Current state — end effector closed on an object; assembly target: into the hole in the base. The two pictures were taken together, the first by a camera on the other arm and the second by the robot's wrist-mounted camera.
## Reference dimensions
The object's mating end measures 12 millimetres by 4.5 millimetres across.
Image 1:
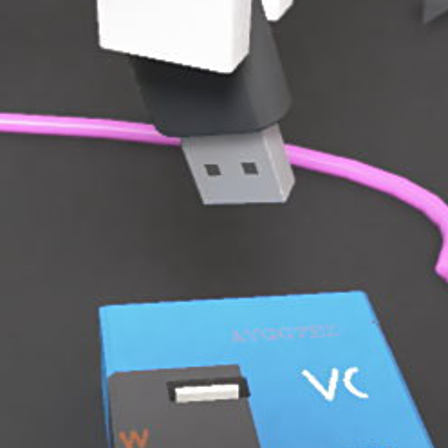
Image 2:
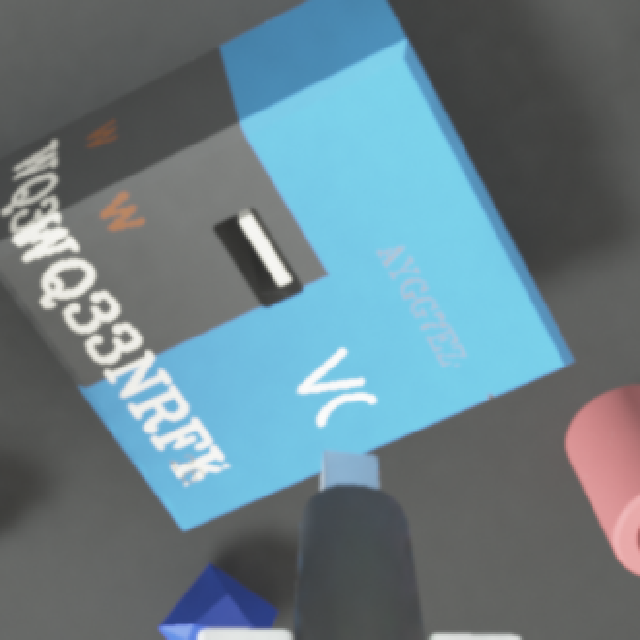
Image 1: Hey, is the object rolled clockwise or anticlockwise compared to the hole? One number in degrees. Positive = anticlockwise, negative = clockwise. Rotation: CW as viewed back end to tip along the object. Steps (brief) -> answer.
Across its tip, its midline runs from (209, 194) to (291, 192)
Matched to the hole, that would run from (206, 209) to (292, 177)
So it's rolled about 31° clockwise
Answer: -31
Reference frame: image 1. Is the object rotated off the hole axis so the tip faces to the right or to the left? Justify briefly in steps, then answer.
Tip at (249, 193)
10 mm back along its center line: (227, 130)
If it were straight, that would be at (254, 124)
The difference has a component of 26.6 px to the left
At about 7.89 px/mm, that's 26.6 / 7.89 = 3.4 mm
Its back end leans asin(3.4 / 10) = 20° that way, so its tip points to the right
Answer: Right
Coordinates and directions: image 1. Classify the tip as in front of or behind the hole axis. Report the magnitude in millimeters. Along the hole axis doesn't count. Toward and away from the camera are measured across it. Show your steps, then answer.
Image 1: tip at (249, 193), hole at (208, 389)
Image 2: tip at (345, 517), hole at (259, 259)
Let g be the gap along the axis, d the offset away from image 1's camera, and s the offset to the right in image 1
s ≈ 4.0 mm
In image 1 it looks 26.3 mm out along the axis: 0.75 g + 0.66 d - 0.01 s = 26.3
In image 2 it looks 1.9 mm across the axis (right is positive): 1.0 d + 0.07 s = 1.9
Solving: g = 33.7 mm, d = 1.6 mm
Answer: Behind, 1.6 mm
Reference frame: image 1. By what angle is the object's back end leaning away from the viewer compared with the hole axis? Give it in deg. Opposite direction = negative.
-5
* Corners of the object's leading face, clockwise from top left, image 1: (215, 184), (296, 181), (285, 203), (203, 205)
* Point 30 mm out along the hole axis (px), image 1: (217, 221)
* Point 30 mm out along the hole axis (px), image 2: (308, 459)
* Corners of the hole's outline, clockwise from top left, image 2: (211, 226), (253, 205), (305, 290), (264, 310)
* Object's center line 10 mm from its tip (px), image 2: (348, 578)
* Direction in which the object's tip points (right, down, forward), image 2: [0.17, -0.16, 0.97]
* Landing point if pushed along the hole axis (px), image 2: (283, 284)
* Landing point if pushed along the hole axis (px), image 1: (234, 384)
